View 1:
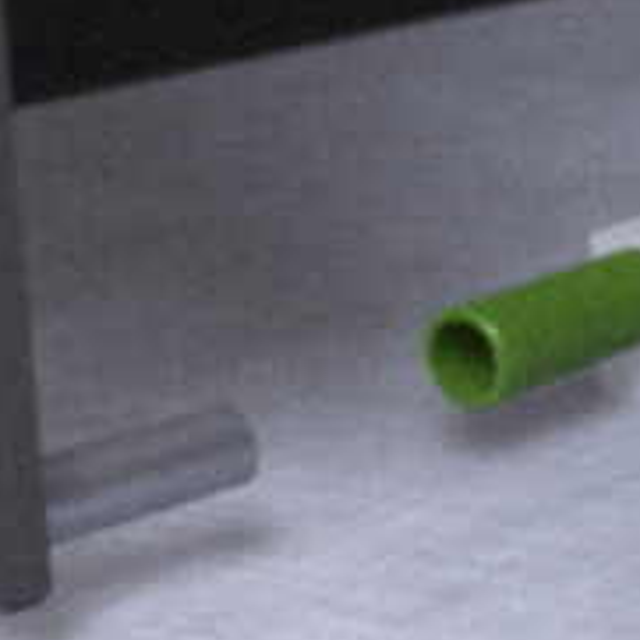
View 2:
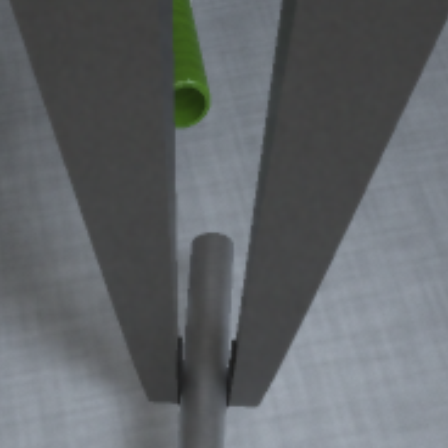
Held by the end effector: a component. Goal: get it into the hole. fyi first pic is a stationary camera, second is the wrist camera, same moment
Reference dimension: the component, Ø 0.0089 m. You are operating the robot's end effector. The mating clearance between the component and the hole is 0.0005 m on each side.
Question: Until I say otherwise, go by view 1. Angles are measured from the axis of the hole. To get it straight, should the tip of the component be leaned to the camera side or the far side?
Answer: Lean it 12° to the far side.
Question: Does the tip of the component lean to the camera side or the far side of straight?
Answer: It leans to the camera side, by 12°.
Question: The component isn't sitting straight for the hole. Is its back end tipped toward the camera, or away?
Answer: Away
